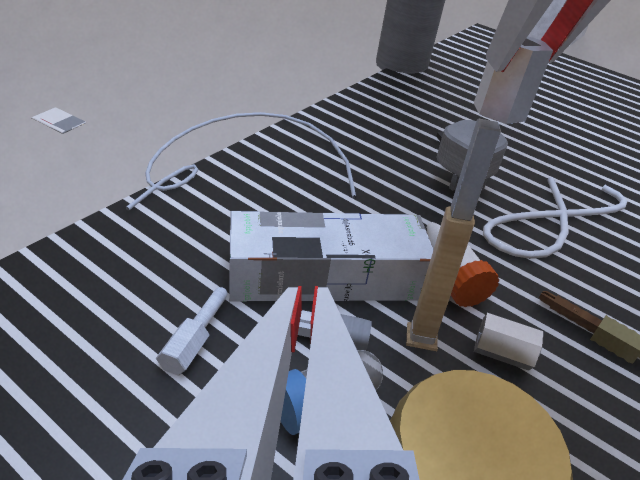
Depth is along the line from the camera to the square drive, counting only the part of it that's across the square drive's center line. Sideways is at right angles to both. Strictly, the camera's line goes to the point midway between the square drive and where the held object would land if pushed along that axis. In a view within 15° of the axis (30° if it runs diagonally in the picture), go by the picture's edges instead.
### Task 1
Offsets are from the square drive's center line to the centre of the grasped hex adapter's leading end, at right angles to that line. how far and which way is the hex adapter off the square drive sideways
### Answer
2.4 mm right
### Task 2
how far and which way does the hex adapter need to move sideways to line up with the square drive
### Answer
2.4 mm left
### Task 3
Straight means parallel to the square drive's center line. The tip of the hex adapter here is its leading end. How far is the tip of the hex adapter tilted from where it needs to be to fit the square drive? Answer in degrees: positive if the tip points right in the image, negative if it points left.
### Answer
-1.7°
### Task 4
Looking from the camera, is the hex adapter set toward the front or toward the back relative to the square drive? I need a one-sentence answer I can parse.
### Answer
It is set toward the back.
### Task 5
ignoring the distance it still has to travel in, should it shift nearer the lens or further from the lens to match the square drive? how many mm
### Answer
nearer the lens, 3.1 mm
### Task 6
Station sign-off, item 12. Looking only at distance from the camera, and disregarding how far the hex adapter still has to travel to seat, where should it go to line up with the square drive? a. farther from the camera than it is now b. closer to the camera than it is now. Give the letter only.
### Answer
b
